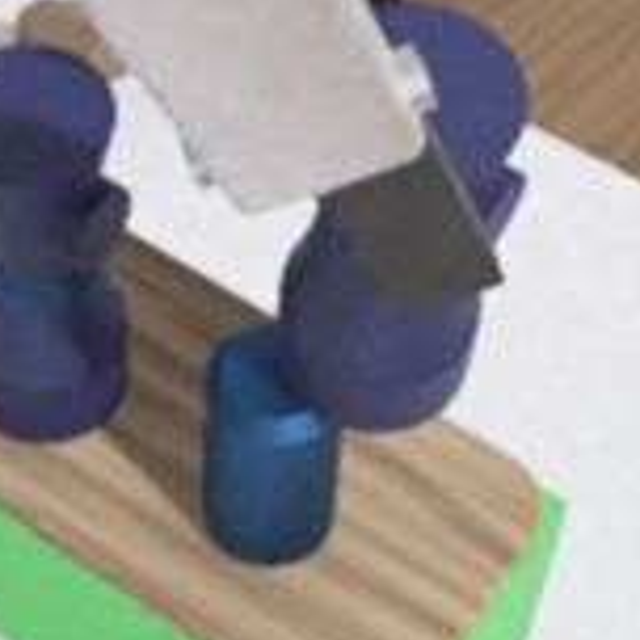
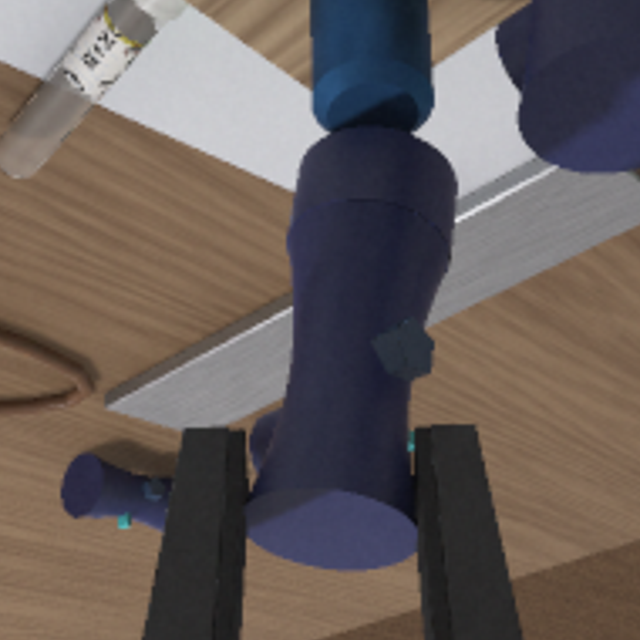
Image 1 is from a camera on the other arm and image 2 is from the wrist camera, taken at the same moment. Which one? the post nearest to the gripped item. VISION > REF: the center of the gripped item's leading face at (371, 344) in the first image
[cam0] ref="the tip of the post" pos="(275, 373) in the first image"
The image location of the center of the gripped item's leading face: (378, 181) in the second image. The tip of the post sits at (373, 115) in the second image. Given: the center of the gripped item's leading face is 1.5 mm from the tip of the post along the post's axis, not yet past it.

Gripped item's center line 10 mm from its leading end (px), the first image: (378, 302)
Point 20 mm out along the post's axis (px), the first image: (280, 264)
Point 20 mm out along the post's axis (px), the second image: (377, 245)
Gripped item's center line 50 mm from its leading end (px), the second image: (330, 522)
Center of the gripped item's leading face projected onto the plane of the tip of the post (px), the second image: (377, 172)
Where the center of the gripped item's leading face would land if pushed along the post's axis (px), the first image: (371, 352)
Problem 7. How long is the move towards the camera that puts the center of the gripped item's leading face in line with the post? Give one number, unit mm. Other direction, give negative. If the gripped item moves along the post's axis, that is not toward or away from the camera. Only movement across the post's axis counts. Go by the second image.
11
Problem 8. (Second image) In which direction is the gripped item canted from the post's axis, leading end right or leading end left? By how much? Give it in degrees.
Right, 8 deg
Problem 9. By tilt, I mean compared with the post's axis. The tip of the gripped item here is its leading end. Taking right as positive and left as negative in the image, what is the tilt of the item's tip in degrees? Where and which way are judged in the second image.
8°
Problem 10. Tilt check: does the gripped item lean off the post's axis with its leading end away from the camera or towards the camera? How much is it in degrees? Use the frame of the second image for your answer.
Away, 1 deg
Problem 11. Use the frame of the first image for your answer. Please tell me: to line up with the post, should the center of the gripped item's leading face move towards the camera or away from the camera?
Towards
